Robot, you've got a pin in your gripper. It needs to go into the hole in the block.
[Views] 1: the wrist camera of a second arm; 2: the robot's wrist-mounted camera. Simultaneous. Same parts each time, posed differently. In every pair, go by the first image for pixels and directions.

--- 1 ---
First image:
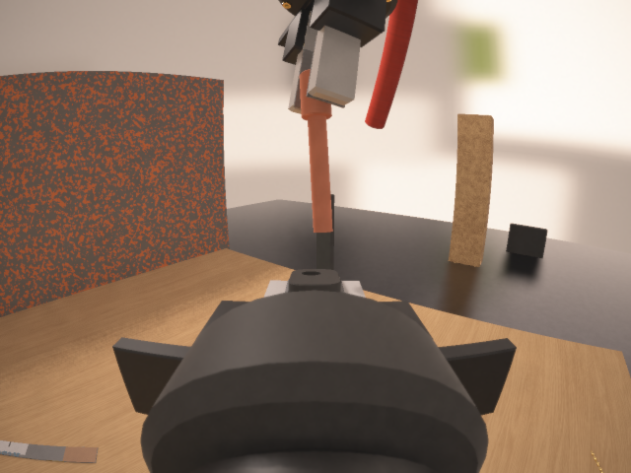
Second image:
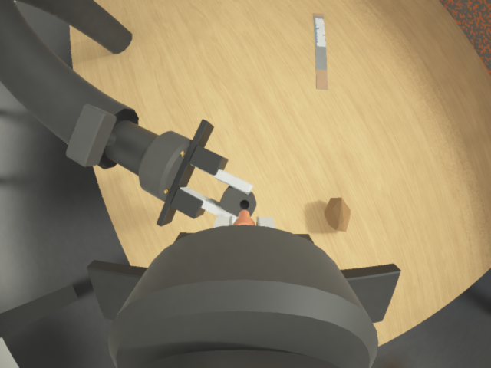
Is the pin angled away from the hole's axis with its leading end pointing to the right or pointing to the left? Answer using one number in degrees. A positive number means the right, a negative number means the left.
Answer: 3
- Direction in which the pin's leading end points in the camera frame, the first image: [0.05, 0.99, 0.10]

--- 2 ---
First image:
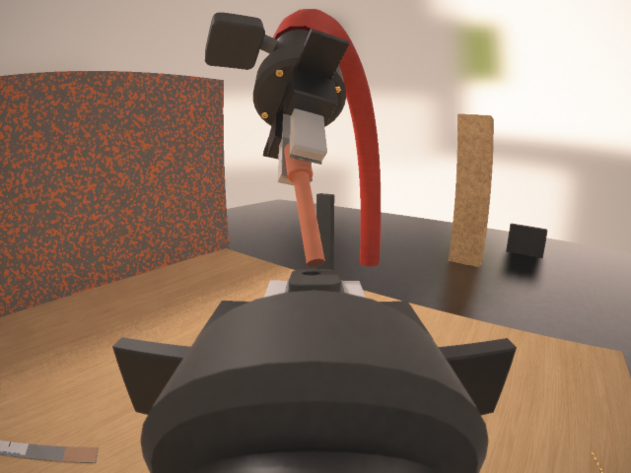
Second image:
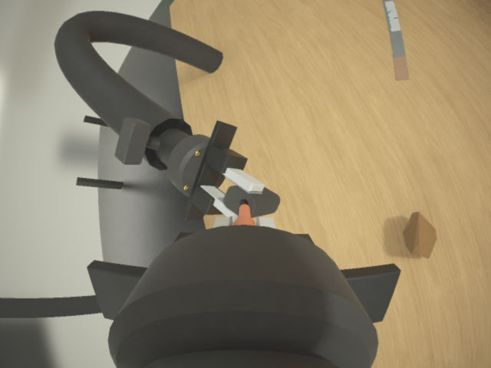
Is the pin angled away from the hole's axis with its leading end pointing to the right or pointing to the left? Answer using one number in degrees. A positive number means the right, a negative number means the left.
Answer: 9
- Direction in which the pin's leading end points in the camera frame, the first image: [0.16, 0.86, -0.48]

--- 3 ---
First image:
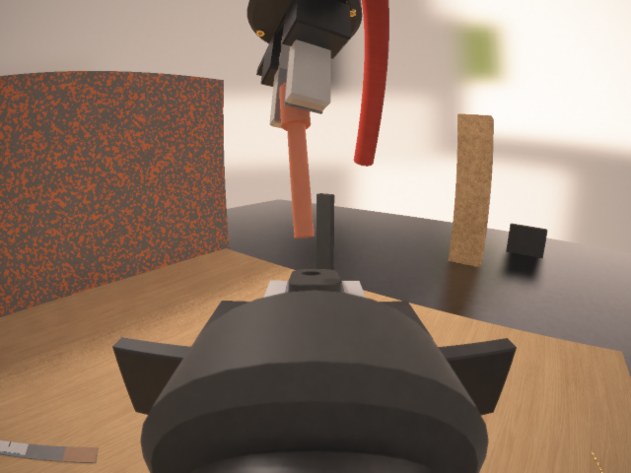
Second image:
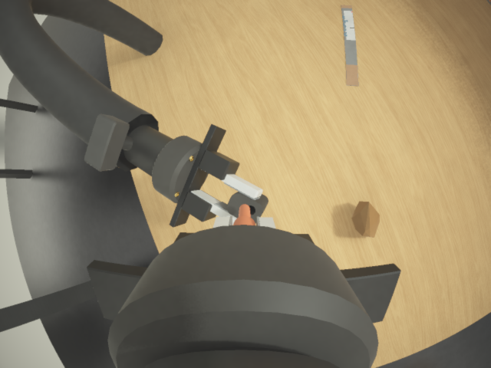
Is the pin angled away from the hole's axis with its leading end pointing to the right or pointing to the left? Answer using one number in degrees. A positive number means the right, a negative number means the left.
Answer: 5
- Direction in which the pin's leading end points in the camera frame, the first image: [0.08, 0.99, -0.10]

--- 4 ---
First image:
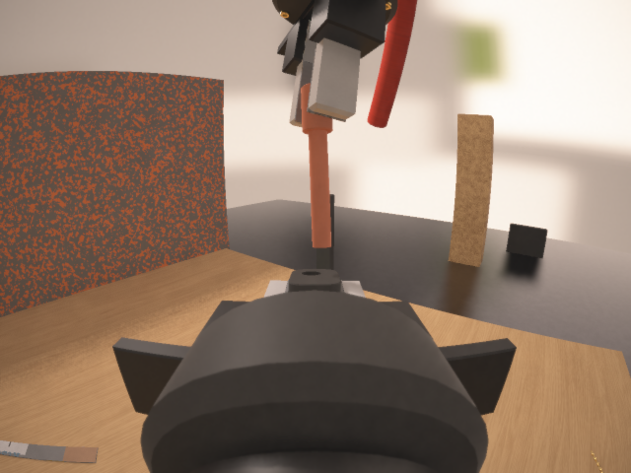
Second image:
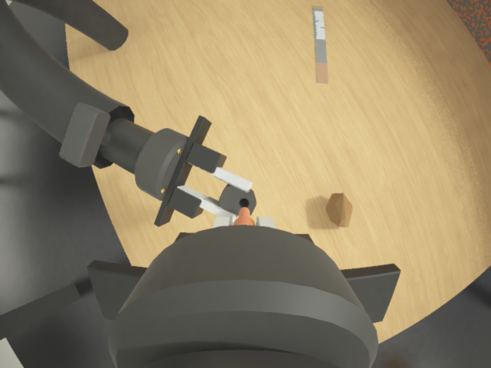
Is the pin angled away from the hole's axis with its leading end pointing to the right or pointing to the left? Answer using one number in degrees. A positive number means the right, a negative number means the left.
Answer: 2
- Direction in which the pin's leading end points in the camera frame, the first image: [0.04, 0.99, 0.09]

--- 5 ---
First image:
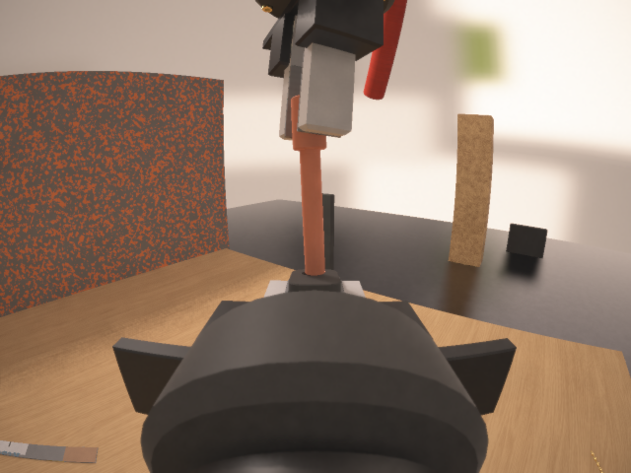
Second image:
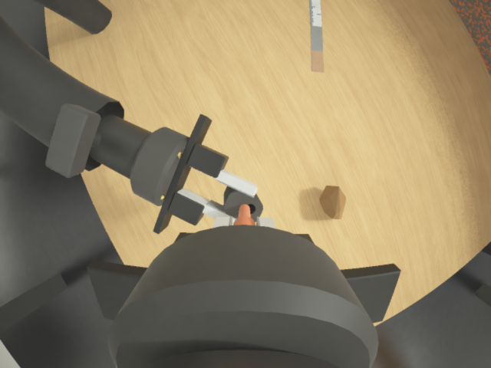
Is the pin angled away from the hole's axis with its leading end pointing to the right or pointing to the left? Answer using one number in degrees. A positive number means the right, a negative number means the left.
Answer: 3
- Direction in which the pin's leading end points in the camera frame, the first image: [0.04, 0.98, 0.19]

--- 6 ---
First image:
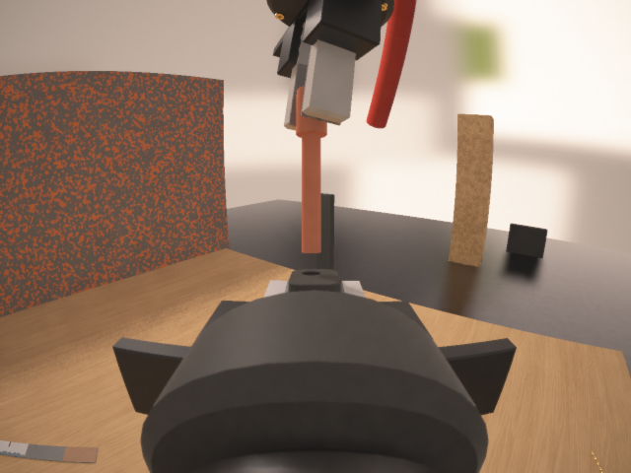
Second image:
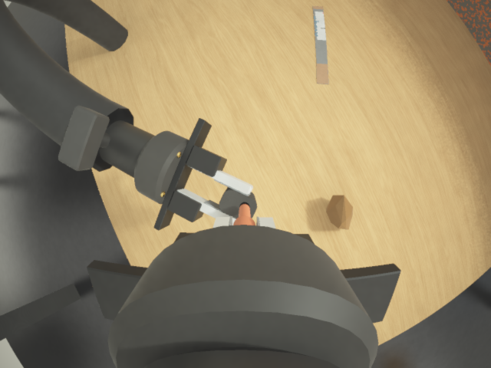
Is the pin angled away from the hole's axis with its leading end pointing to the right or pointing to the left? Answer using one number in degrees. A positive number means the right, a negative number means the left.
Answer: 0
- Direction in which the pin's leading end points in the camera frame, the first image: [0.00, 1.00, 0.08]
